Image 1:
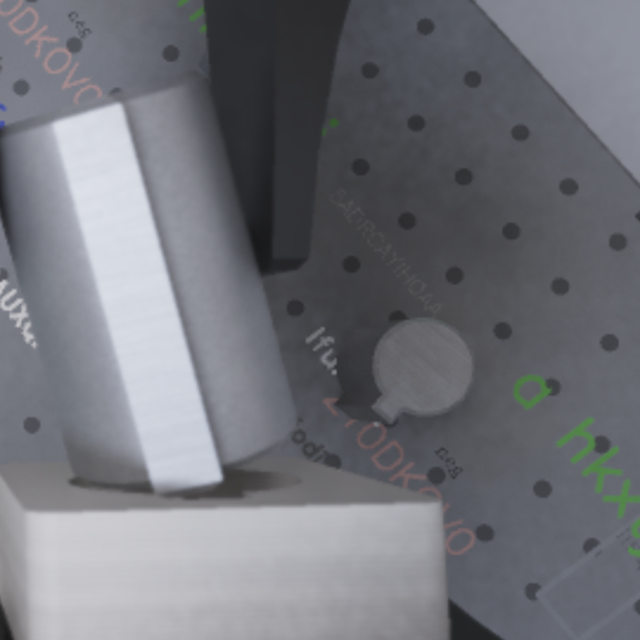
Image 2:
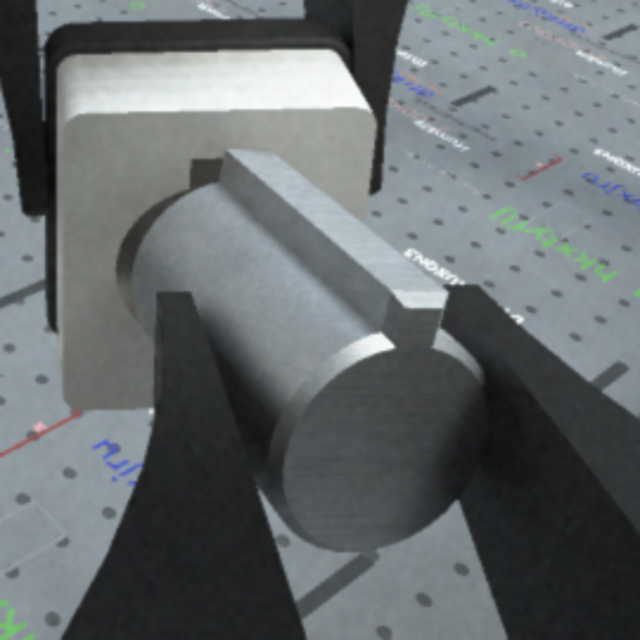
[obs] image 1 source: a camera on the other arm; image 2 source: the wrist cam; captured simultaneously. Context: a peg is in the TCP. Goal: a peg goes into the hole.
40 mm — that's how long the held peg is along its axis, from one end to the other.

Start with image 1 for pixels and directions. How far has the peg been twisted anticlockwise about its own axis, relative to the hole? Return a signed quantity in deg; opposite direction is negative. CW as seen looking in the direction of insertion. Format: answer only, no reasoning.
-12

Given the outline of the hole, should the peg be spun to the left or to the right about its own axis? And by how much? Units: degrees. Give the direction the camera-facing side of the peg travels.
right, 12°

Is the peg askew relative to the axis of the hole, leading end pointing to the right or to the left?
right

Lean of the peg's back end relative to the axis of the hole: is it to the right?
no

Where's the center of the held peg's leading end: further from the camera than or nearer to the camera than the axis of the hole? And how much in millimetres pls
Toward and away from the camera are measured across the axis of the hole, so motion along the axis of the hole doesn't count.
nearer, 3 mm

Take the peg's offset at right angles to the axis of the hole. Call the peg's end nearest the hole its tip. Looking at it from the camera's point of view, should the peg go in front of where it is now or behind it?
behind

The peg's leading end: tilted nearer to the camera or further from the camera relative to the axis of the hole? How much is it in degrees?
further, 11°

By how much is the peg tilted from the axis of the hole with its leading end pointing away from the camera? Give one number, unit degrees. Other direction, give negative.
11

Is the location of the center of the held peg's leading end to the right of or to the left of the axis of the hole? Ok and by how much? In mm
0 mm

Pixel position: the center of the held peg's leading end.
(184, 450)

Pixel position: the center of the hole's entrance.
(182, 480)

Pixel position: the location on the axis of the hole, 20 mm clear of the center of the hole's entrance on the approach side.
(174, 301)

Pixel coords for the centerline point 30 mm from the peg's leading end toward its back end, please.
(112, 186)

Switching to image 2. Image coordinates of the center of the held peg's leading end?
(219, 267)

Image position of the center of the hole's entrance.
(211, 267)

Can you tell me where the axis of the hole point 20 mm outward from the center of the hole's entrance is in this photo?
(240, 371)

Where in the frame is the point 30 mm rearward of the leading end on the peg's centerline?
(338, 396)

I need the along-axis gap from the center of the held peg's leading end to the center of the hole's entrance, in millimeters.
4 mm

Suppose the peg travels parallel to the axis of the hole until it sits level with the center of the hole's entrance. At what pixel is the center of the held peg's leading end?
(214, 251)

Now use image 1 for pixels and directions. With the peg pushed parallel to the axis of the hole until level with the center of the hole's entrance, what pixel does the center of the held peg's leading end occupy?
(185, 482)

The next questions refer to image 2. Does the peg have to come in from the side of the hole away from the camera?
No

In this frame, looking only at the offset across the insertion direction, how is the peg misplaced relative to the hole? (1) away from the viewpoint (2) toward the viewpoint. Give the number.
2
